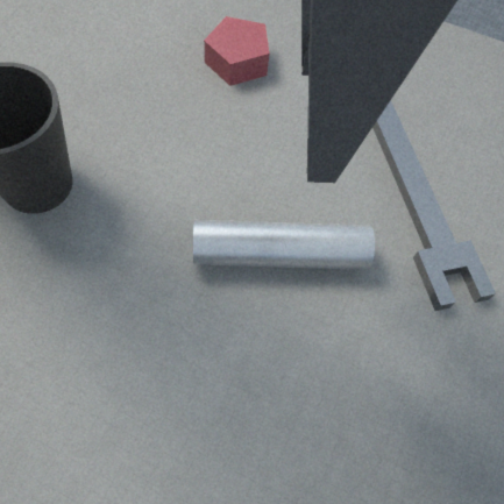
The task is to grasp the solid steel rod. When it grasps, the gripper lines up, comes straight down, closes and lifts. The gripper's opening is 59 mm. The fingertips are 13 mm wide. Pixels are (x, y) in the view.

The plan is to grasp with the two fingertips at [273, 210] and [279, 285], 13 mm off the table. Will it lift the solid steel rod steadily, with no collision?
Yes.
